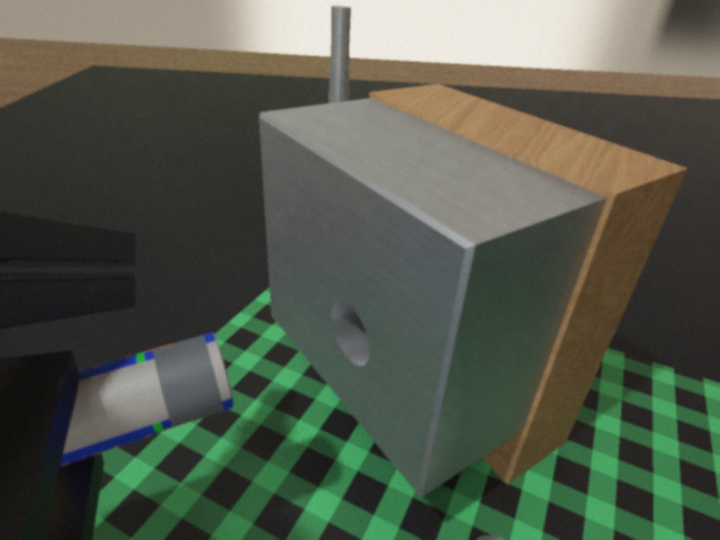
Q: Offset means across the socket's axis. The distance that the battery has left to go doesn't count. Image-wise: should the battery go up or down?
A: Down
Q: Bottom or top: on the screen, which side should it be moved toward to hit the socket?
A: bottom
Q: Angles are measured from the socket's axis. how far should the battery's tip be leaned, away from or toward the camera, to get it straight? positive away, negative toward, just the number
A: +9°
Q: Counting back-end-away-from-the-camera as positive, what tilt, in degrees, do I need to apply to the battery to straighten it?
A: -9 degrees
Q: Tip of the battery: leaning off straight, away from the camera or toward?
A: Toward
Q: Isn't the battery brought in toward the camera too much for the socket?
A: Yes
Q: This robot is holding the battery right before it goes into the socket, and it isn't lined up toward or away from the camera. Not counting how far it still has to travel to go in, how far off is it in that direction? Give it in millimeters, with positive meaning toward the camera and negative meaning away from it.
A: +3.7 mm
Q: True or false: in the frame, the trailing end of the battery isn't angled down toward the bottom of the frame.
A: True
